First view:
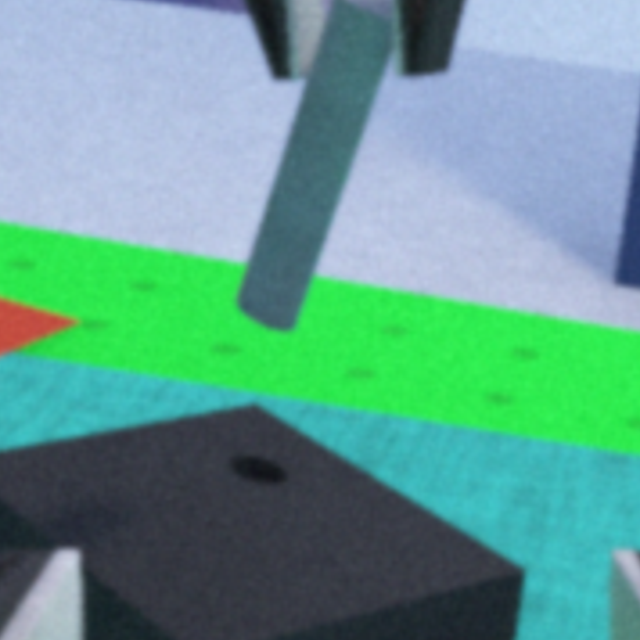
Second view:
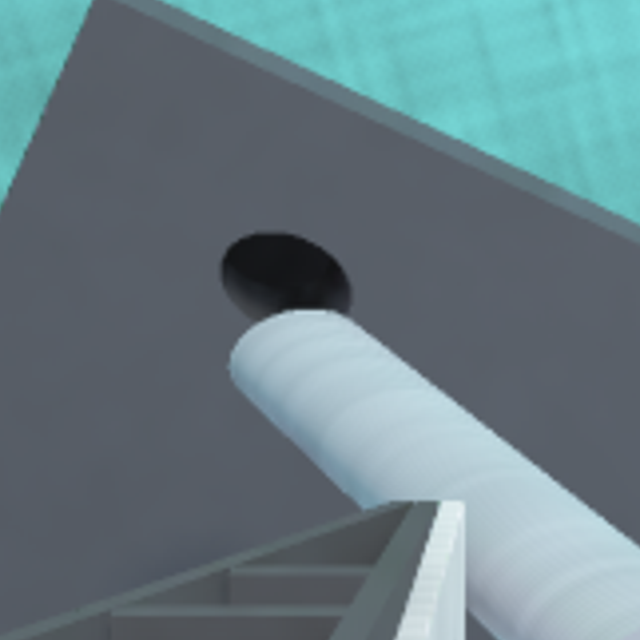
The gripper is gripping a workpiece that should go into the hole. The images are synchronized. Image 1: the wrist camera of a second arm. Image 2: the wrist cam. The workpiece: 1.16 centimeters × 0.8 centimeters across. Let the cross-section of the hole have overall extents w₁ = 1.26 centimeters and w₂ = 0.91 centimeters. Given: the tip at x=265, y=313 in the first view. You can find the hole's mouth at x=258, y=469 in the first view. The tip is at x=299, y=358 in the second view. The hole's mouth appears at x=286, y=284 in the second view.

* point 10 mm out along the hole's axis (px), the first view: x=262, y=416
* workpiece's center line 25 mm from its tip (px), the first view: x=307, y=187
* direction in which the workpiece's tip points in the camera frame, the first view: [-0.29, 0.77, 0.57]
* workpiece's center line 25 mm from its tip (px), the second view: x=428, y=470
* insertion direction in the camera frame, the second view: [-0.20, -0.23, 0.95]
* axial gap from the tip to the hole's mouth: 0.0285 m
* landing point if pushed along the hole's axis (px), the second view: x=277, y=288
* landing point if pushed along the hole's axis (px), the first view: x=252, y=469
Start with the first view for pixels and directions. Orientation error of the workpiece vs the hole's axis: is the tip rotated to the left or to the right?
left
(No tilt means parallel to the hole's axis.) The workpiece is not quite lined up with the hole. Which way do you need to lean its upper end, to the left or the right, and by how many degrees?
To the left, 12°
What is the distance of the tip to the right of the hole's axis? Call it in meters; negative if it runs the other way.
-0.0009
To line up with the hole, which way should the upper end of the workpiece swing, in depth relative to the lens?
Away from the lens
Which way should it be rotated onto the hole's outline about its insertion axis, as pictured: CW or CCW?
CW
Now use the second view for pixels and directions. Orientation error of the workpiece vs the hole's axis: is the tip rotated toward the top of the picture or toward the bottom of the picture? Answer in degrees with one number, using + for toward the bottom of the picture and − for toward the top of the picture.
-7
